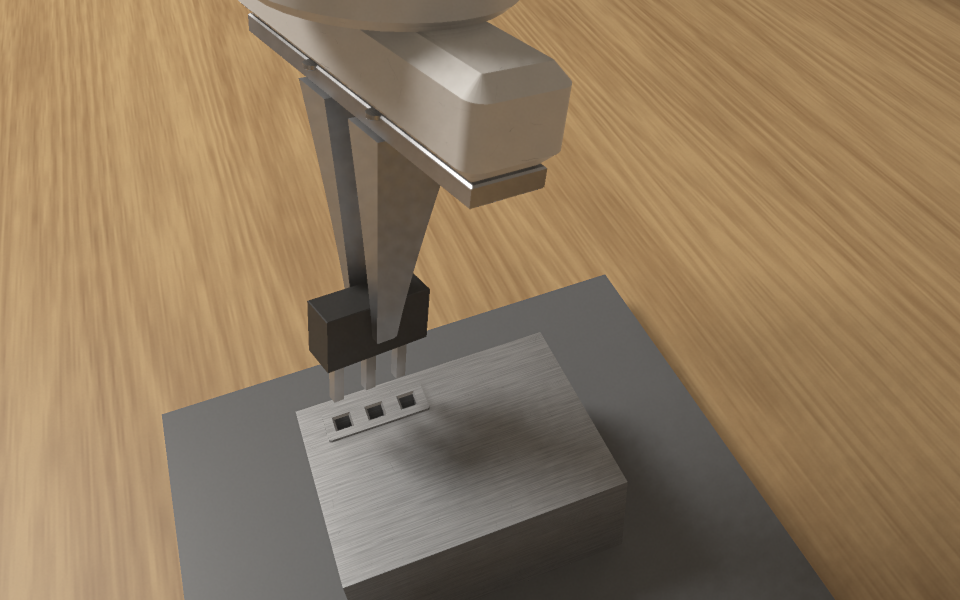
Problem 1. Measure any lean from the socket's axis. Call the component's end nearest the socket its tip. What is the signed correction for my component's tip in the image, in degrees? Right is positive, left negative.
11.5°
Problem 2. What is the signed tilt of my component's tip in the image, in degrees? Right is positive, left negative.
-11.5°
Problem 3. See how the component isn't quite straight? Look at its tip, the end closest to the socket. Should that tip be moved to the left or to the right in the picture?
Right
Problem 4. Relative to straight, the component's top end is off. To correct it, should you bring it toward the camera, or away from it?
toward
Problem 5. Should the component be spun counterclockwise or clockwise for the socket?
Clockwise
